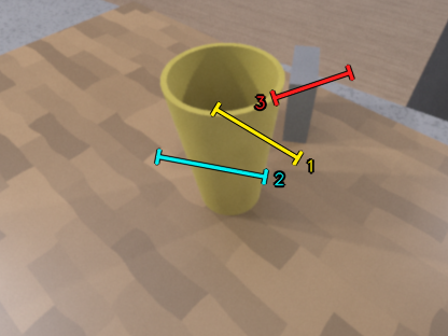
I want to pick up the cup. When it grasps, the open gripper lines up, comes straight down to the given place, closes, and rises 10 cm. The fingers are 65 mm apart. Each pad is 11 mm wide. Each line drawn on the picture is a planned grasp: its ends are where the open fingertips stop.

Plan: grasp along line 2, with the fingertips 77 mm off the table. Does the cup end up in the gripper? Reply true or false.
false
